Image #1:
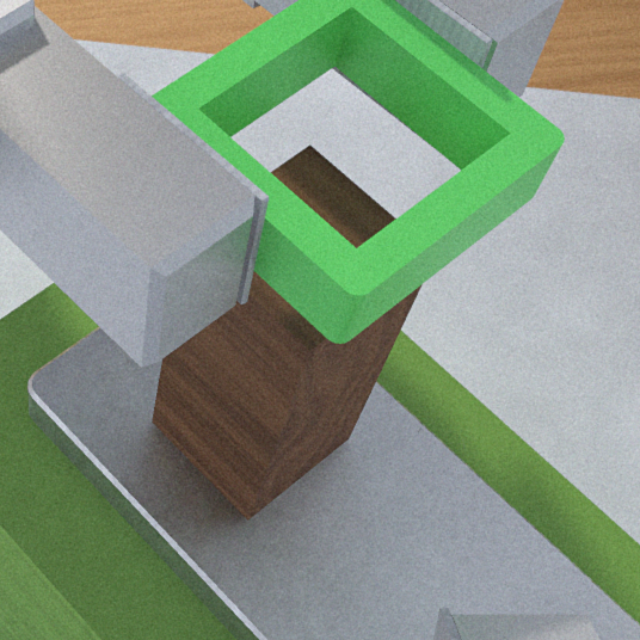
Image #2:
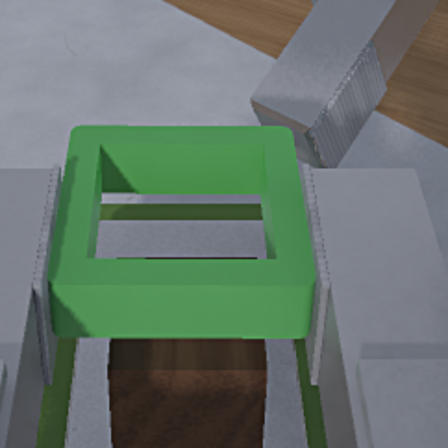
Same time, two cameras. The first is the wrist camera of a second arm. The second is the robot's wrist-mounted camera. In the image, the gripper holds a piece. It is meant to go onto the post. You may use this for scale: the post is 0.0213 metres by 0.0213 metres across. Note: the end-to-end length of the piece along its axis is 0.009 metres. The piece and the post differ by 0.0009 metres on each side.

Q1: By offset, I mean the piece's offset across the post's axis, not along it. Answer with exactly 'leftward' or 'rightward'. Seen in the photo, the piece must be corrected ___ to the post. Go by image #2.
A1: rightward
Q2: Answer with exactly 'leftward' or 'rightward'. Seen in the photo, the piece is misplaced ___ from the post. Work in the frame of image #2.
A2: leftward
